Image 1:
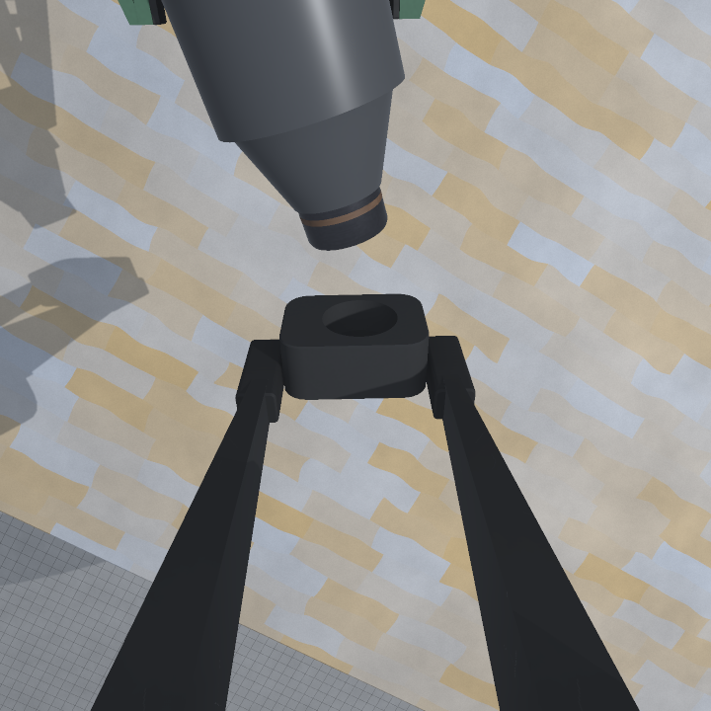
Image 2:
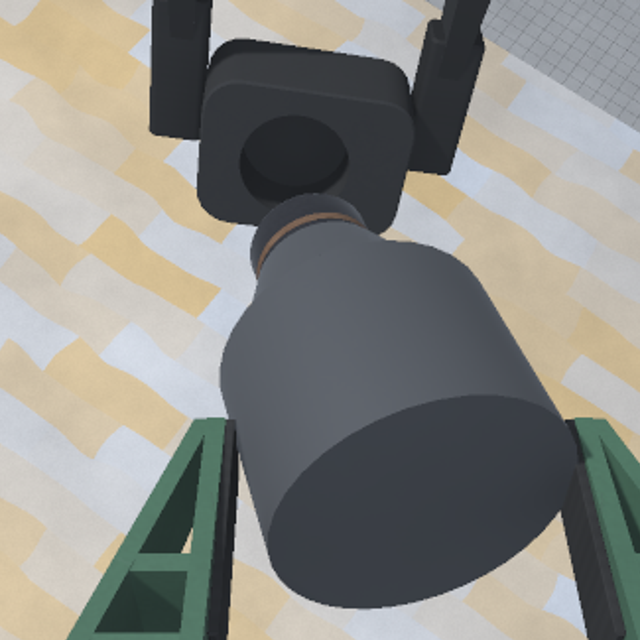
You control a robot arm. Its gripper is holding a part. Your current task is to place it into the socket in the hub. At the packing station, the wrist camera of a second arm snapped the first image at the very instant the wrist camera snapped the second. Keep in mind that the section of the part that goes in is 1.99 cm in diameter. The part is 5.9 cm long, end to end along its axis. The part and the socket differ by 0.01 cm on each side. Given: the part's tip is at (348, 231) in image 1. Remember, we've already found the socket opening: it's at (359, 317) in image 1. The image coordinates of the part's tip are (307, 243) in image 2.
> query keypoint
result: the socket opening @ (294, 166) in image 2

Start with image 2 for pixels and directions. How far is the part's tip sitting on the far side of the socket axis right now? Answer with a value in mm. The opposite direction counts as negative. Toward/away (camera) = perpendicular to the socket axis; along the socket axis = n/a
-0.5
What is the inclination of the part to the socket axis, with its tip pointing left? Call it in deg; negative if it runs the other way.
15
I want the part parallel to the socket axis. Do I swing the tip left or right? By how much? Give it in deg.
Right, 15°
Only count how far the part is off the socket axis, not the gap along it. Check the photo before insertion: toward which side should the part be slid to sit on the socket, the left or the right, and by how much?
The left, 2.5 mm
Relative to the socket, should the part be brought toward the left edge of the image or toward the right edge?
It should be brought toward the left edge.
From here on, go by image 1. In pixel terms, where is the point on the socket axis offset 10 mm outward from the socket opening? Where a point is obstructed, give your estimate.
(359, 283)
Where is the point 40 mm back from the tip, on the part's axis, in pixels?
(292, 49)
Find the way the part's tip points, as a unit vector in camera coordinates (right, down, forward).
[0.27, 0.79, 0.55]
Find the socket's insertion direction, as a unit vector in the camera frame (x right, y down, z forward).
[0.02, 0.84, 0.54]
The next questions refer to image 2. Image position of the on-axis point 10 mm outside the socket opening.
(293, 197)
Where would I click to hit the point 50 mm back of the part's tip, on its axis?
(402, 462)
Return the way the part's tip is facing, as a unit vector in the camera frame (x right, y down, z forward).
[-0.26, -0.73, 0.63]
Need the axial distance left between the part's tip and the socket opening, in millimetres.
24.1 mm
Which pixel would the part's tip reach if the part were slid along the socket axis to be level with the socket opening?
(308, 164)
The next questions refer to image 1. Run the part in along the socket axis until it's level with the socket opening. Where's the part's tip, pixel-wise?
(350, 319)
